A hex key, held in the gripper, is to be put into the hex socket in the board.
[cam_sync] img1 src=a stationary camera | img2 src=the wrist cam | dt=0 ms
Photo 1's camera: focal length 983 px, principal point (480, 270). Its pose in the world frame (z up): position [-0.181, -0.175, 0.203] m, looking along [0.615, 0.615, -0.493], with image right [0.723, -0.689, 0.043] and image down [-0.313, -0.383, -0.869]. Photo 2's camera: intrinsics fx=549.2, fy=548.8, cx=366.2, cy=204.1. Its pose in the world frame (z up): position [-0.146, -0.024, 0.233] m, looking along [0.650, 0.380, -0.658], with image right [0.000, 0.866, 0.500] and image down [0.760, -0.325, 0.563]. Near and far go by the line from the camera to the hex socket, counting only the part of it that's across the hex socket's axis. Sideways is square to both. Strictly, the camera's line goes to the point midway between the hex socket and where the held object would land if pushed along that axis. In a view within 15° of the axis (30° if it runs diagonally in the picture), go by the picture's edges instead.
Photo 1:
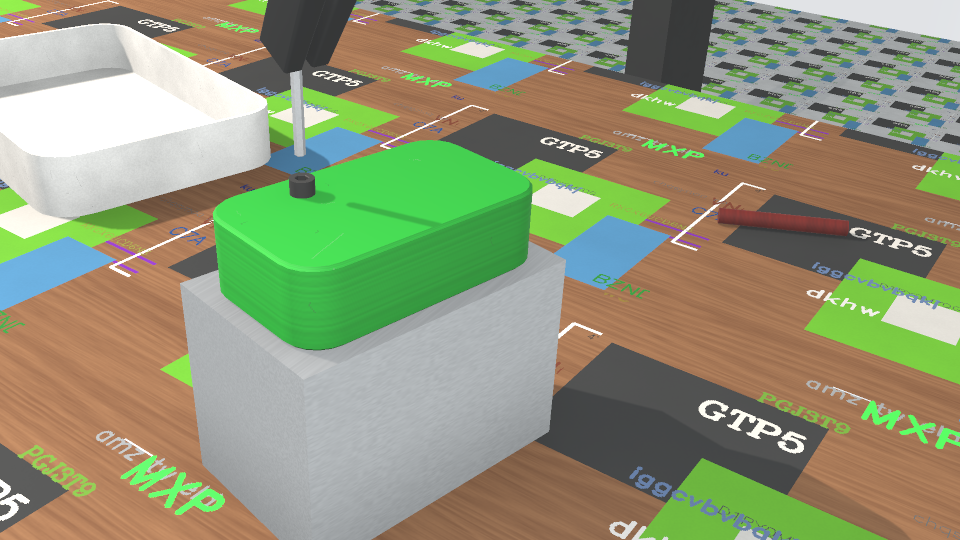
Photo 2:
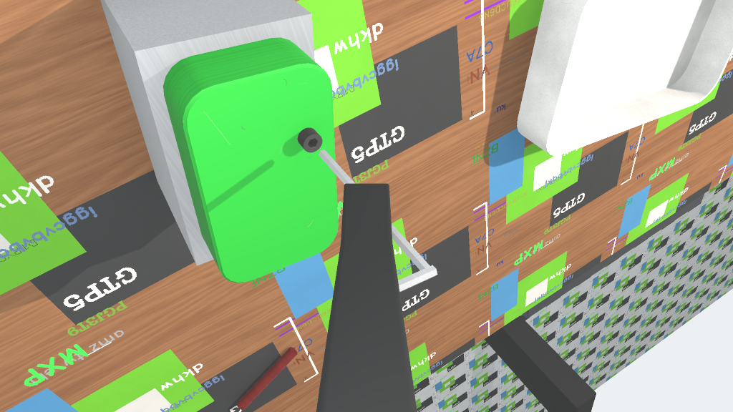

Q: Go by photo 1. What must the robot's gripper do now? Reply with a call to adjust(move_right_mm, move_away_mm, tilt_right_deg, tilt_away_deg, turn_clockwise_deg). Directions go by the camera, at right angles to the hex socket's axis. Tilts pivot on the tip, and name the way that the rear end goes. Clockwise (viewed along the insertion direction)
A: adjust(0.1, -0.2, 0, 0, 0)
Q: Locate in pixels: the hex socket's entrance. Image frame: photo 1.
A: (301, 177)
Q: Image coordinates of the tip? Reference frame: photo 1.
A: (300, 155)
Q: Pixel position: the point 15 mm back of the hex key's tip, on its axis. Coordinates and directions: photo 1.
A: (297, 103)
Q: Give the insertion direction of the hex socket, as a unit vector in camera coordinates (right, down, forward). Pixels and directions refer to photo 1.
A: [-0.04, 0.87, 0.49]
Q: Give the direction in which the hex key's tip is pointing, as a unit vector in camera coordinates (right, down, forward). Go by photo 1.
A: [-0.04, 0.87, 0.49]
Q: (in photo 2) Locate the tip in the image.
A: (322, 153)
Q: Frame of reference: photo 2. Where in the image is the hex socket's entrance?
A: (313, 143)
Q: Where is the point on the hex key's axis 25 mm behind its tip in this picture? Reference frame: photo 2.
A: (358, 194)
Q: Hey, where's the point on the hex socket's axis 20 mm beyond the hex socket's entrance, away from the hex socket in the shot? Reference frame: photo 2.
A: (340, 174)
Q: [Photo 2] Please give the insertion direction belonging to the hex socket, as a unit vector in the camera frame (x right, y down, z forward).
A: [-0.50, -0.56, 0.66]
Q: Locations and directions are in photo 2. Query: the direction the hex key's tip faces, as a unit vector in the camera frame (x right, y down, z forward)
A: [-0.50, -0.56, 0.66]
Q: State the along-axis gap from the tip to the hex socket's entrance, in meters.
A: 0.0068 m
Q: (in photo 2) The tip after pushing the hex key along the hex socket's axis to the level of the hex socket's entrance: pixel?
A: (313, 143)
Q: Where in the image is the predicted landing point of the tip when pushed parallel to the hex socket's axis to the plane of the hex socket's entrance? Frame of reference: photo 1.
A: (301, 177)
